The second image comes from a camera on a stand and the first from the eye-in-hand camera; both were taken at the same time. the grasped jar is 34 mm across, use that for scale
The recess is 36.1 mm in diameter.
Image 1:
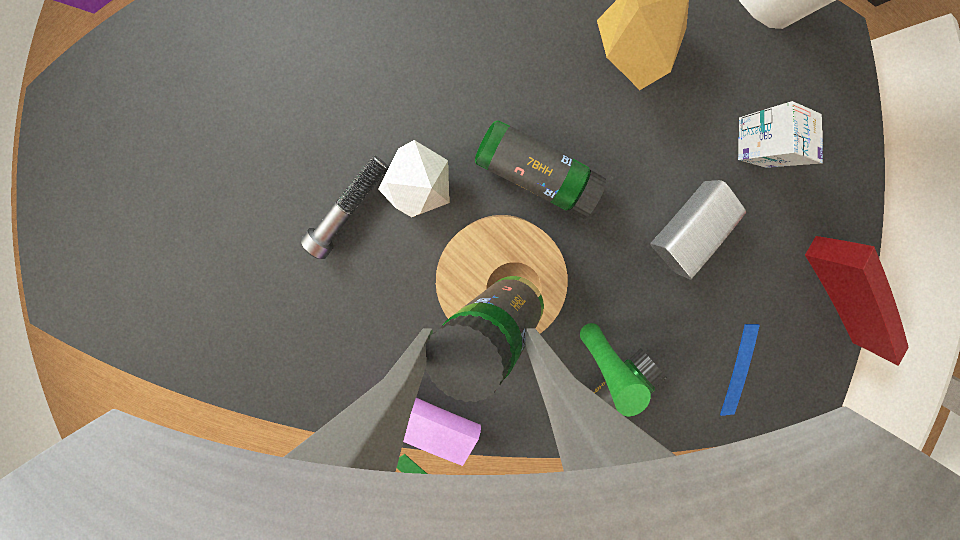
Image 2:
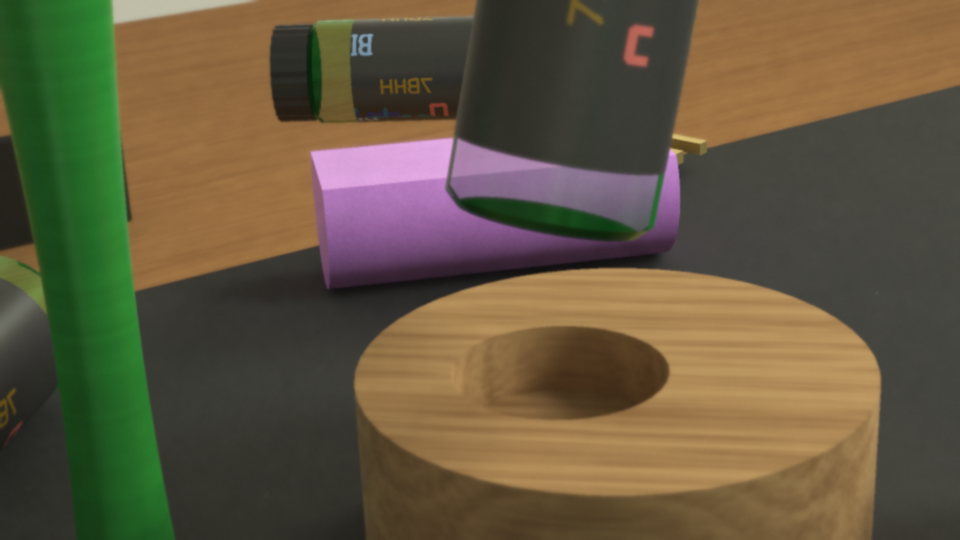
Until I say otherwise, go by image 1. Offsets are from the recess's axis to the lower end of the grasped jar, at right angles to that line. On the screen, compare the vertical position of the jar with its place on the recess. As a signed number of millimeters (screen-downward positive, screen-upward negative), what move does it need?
-2.3 mm
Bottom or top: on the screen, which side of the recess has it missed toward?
bottom
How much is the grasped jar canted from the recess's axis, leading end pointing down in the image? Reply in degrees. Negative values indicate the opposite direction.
-1
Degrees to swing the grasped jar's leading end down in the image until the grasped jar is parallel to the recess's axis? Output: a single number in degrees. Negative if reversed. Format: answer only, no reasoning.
1
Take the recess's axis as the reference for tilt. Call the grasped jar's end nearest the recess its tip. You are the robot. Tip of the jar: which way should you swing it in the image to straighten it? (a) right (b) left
b
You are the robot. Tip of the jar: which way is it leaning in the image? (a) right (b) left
a
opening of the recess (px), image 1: (514, 289)
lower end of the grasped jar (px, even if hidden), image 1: (515, 303)
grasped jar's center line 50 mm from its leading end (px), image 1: (489, 333)
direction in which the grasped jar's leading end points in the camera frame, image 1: [0.32, -0.19, 0.93]
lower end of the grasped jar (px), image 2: (547, 218)
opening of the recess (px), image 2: (559, 370)
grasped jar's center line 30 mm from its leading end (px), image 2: (581, 31)
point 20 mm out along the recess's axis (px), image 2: (557, 257)
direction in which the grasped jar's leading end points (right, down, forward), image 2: [-0.17, 0.96, 0.20]
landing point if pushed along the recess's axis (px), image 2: (551, 365)
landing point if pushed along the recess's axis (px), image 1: (514, 293)
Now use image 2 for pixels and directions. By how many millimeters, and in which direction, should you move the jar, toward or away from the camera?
1.8 mm toward the camera
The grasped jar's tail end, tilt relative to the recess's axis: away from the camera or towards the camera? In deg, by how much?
away, 10°
